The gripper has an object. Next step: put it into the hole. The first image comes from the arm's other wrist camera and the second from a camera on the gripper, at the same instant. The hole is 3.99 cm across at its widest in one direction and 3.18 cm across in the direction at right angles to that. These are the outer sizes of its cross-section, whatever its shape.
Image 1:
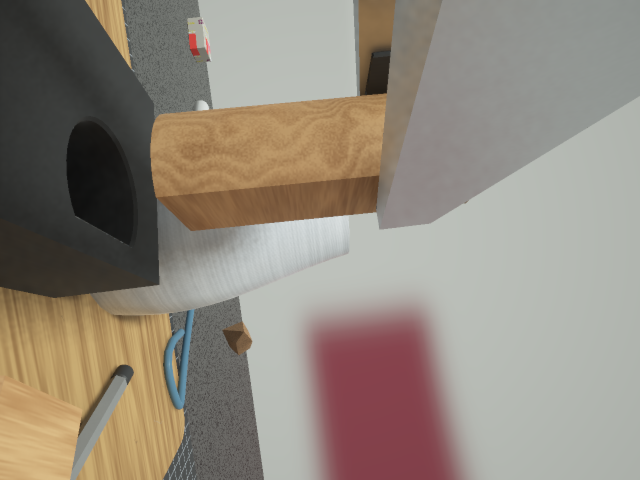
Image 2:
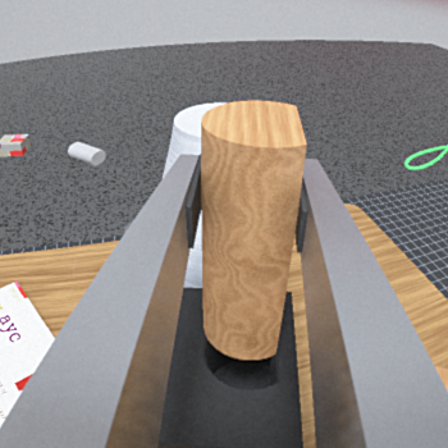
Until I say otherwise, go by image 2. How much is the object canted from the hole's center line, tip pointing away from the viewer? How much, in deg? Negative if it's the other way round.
-1
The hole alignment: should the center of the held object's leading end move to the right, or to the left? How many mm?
1 mm right
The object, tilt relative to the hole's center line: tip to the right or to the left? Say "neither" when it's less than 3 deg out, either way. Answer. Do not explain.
neither
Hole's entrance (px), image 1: (108, 191)
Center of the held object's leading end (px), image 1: (174, 181)
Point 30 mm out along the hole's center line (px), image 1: (213, 179)
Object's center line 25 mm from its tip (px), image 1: (261, 172)
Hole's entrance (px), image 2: (249, 351)
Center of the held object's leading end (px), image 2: (249, 323)
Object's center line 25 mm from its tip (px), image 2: (252, 281)
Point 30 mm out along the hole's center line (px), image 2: (252, 306)
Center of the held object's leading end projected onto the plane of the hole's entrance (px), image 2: (247, 350)
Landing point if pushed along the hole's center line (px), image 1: (108, 188)
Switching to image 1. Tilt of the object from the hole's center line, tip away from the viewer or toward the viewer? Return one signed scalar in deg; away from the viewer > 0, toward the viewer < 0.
0
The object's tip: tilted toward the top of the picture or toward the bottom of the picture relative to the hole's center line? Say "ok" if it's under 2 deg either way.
ok
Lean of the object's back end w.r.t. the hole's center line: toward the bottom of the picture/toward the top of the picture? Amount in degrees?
1 deg down
